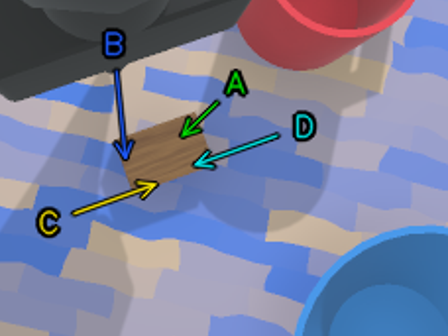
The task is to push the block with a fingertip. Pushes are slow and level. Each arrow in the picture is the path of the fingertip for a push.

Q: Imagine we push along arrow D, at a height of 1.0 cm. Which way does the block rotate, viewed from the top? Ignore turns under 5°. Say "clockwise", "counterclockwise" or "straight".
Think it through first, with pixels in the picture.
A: The push goes from (277, 135) to (195, 164).
In the picture, it goes mostly left.
The center of mass is at (163, 153).
The push's line passes below the center of mass.
Pushing left, below the center of mass, turns it clockwise.
Answer: clockwise
